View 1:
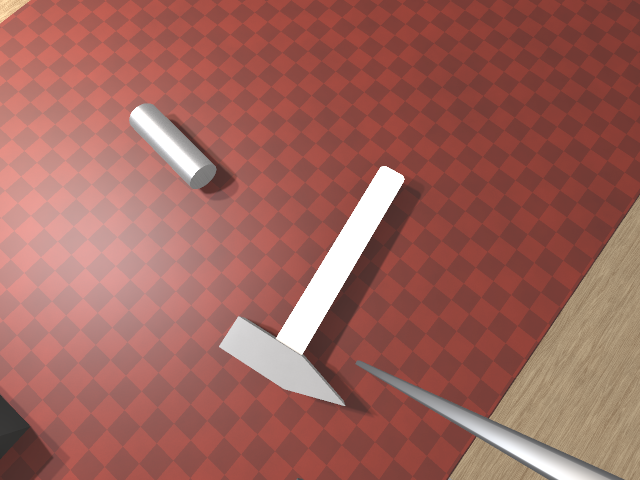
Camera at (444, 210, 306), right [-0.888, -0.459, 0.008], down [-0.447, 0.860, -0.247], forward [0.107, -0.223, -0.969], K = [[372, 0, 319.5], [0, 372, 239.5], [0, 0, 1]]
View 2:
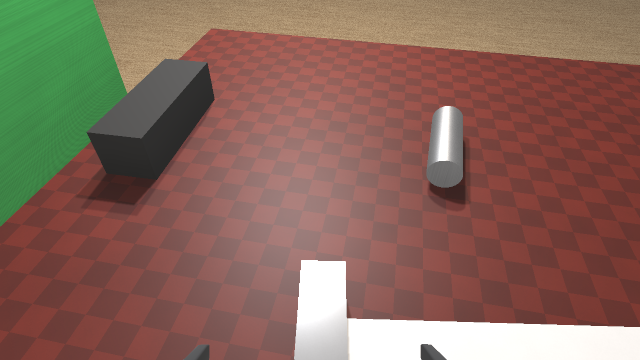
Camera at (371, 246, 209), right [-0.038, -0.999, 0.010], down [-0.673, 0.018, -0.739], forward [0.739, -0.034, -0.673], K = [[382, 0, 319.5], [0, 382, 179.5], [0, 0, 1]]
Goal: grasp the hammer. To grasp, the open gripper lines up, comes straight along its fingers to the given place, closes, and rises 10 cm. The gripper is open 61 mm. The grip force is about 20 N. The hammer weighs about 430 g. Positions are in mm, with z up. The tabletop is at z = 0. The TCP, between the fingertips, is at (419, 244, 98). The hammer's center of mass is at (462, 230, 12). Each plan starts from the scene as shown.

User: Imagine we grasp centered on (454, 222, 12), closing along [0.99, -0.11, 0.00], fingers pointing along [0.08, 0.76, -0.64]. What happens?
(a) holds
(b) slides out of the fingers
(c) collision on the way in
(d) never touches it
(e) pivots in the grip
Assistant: a

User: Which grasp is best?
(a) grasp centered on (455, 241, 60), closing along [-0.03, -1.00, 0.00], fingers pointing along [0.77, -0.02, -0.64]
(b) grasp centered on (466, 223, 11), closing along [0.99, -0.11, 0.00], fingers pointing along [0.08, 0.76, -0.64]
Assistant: (b)

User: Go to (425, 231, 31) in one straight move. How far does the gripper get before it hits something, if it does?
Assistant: All the way
